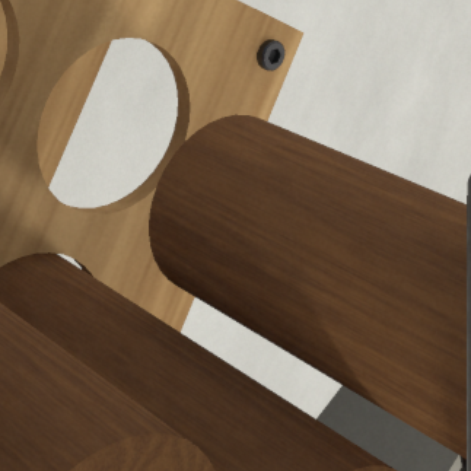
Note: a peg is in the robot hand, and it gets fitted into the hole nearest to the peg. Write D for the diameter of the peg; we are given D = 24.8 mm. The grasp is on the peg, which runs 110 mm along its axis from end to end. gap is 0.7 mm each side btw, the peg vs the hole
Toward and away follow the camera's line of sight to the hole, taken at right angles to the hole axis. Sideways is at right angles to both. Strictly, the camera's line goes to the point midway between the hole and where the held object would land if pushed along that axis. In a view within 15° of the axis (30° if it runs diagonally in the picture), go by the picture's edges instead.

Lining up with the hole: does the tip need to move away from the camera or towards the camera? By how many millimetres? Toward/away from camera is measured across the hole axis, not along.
5.8 mm towards
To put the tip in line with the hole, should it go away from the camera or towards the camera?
Towards
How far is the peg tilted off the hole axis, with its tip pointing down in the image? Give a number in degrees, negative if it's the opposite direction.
0
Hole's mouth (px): [117, 126]
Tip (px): [224, 203]
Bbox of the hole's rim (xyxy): [37, 38, 189, 214]
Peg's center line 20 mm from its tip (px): [325, 254]
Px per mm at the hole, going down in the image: 7.1
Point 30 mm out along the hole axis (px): [251, 191]
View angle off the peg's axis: 45°
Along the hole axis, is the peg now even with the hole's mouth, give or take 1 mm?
No
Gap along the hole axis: 20.6 mm
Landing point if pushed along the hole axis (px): [135, 159]
